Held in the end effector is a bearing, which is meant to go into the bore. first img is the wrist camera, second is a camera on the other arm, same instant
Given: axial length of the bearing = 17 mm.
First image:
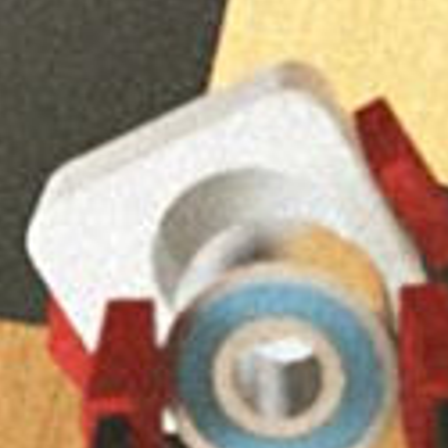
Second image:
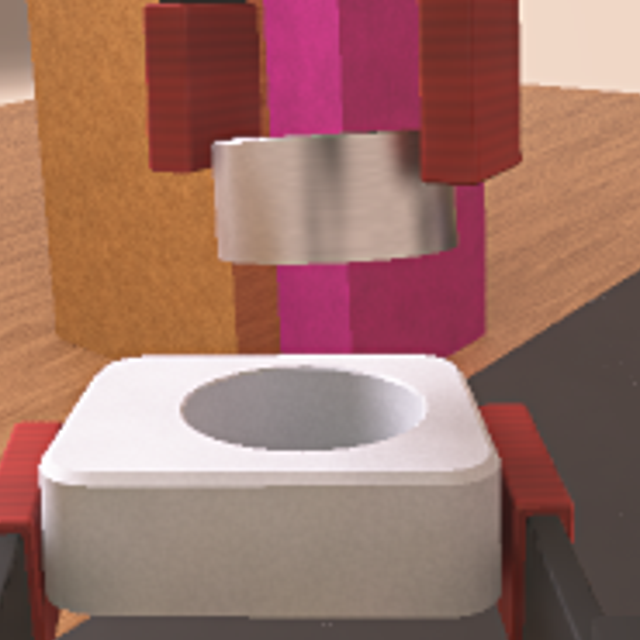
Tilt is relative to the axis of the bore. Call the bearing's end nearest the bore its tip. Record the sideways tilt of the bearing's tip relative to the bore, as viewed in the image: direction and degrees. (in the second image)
Right, 2°

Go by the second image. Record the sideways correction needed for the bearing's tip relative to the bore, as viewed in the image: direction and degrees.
Left, 2°

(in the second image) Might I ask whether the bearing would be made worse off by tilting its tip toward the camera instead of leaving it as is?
Yes

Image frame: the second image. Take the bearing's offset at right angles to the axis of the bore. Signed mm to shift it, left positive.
5.7 mm
